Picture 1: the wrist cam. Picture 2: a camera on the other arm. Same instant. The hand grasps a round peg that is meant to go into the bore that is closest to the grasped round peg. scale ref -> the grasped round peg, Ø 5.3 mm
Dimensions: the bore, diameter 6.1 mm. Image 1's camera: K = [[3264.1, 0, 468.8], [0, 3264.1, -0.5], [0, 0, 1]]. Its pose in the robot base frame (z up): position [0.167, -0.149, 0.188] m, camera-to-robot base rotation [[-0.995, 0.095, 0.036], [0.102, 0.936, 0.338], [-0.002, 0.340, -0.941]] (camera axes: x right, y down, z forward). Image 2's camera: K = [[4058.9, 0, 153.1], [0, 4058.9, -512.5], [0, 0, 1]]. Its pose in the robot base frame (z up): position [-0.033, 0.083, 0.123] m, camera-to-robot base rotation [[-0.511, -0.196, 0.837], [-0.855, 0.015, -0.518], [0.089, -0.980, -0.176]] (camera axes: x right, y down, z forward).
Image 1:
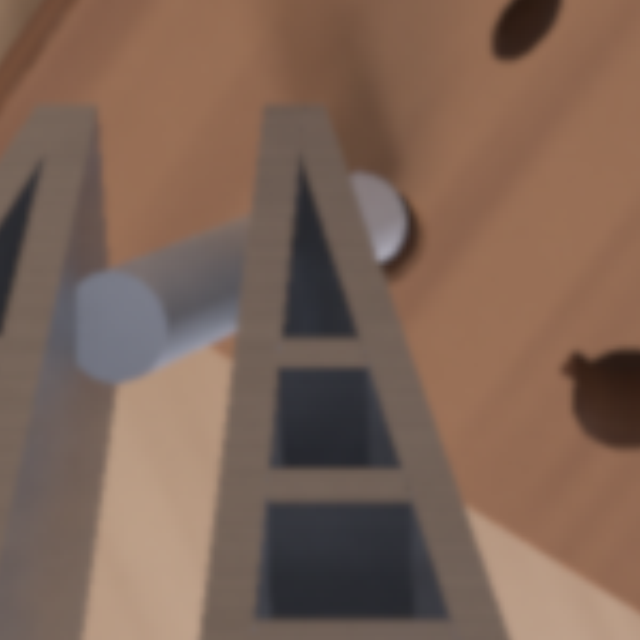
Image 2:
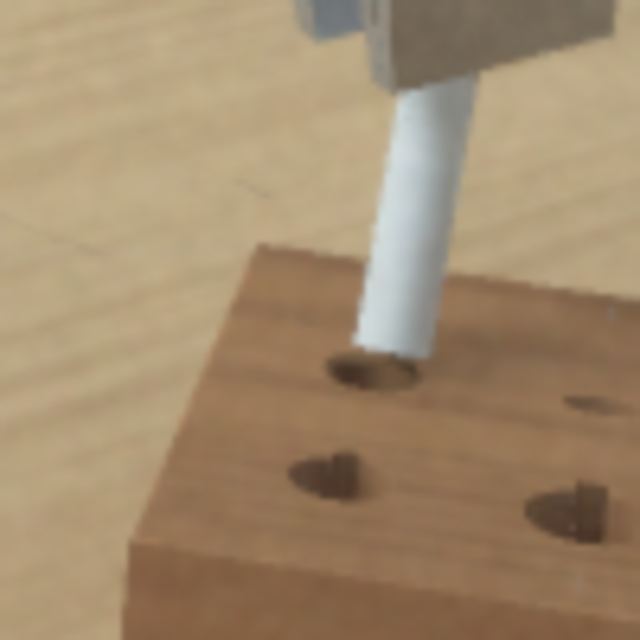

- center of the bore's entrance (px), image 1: [366, 233]
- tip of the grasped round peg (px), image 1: [361, 219]
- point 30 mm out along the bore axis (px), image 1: [347, 482]
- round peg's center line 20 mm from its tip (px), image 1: [237, 273]
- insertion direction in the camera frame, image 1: [0.00, -0.34, 0.94]
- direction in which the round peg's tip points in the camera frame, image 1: [0.29, -0.08, 0.95]
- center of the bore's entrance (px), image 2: [373, 372]
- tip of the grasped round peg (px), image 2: [391, 352]
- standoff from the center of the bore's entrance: 1 mm
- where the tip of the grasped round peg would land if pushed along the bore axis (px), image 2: [390, 368]
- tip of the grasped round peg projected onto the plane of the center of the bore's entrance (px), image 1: [361, 211]
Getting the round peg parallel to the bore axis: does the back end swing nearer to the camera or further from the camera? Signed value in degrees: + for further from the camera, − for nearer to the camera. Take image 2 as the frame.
-22
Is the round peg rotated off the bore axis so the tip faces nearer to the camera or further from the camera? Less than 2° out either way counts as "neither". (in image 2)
nearer
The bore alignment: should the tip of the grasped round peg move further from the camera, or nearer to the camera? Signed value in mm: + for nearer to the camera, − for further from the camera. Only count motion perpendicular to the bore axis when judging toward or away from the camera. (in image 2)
1
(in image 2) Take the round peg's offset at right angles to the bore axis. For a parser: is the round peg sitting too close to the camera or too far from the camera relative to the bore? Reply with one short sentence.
It is too far from the camera.
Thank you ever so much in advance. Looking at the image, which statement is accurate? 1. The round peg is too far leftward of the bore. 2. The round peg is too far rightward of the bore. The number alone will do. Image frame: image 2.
2
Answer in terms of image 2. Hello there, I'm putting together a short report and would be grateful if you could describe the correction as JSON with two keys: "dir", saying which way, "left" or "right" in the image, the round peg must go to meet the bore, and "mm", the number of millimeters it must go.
{"dir": "left", "mm": 1}
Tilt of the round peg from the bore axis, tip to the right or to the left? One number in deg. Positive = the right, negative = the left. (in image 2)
-4
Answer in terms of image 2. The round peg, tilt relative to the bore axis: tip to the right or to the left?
left
